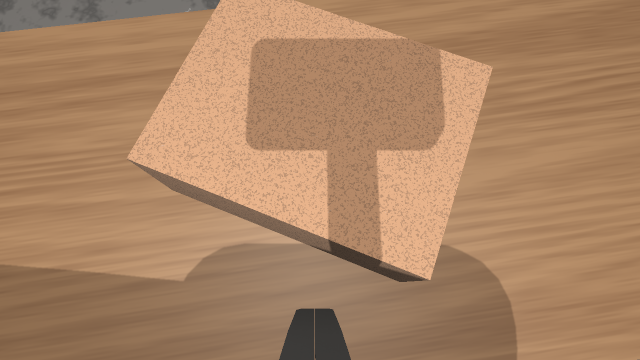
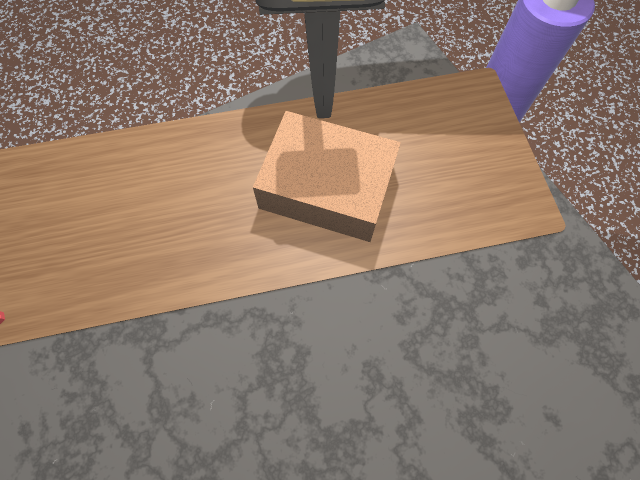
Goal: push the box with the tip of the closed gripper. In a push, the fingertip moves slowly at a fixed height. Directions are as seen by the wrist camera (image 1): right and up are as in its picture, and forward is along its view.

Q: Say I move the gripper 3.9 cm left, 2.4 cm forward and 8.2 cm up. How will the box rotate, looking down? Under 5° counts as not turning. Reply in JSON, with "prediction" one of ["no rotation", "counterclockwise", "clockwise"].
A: {"prediction": "clockwise"}

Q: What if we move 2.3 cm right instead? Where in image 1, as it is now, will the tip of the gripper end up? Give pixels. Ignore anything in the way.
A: (369, 312)
